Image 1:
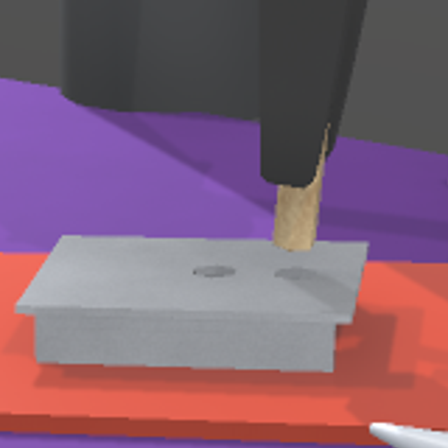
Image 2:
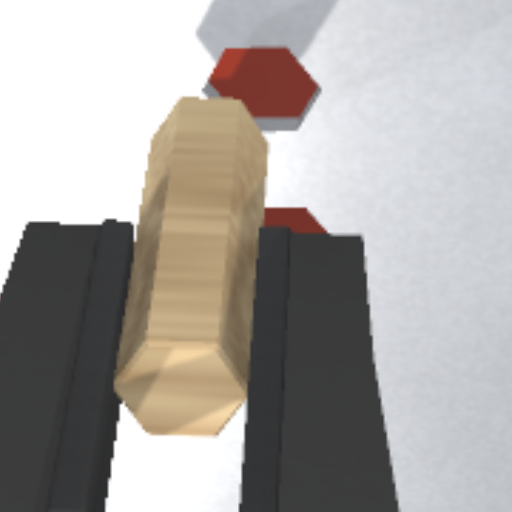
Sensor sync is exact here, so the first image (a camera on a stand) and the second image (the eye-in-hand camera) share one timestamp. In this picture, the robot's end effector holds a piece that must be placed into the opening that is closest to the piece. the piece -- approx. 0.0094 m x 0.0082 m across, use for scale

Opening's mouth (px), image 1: (295, 273)
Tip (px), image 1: (293, 244)
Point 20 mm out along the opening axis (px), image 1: (297, 179)
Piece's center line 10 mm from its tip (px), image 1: (298, 199)
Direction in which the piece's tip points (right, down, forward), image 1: [-0.05, 0.87, 0.48]
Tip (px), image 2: (210, 138)
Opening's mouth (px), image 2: (261, 90)
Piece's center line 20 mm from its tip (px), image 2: (192, 293)
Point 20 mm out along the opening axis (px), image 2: (228, 256)
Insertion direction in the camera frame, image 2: [0.11, -0.59, 0.80]
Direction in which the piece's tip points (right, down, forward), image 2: [0.03, -0.50, 0.87]
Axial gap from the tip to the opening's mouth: 5.3 mm
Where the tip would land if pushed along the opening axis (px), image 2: (219, 98)
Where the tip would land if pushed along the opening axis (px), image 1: (293, 268)
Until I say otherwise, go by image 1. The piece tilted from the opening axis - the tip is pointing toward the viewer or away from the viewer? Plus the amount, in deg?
6° away
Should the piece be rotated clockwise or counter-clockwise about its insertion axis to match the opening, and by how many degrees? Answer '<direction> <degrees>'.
counter-clockwise 7
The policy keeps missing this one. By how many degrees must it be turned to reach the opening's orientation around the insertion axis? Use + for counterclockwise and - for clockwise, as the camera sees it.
7°
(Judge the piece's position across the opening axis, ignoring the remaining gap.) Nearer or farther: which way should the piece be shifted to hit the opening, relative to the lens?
Nearer
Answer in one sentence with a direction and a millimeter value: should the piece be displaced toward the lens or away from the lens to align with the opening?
It should be displaced 3.7 mm toward the lens.
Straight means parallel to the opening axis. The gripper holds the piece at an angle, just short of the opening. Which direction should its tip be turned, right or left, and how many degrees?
Right, 5 degrees
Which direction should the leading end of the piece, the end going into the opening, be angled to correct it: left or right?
right
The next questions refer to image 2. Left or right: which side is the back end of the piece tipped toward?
Right
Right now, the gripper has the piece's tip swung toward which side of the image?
Left
